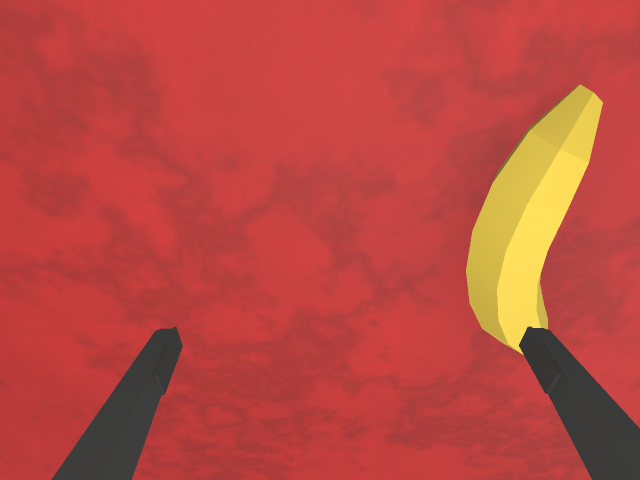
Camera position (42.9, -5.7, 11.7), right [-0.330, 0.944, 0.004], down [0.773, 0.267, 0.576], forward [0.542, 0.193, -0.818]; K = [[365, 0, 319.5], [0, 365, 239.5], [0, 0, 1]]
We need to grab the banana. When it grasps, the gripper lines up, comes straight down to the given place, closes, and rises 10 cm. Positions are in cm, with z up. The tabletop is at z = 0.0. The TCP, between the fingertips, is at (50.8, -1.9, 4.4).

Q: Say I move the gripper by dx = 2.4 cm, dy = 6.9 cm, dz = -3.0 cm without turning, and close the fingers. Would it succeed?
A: No.

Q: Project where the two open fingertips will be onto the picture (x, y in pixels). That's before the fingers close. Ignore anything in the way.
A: (355, 350) and (590, 350)

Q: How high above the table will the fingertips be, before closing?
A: 1.4 cm

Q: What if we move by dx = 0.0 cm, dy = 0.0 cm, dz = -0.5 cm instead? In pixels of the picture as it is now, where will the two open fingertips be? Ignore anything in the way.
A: (184, 324) and (515, 324)

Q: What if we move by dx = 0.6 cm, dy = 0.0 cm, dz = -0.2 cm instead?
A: (179, 344) and (507, 344)

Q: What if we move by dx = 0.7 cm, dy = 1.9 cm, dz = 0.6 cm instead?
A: (234, 380) and (569, 380)

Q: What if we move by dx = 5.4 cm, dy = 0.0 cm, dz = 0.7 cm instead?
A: (156, 445) and (437, 444)
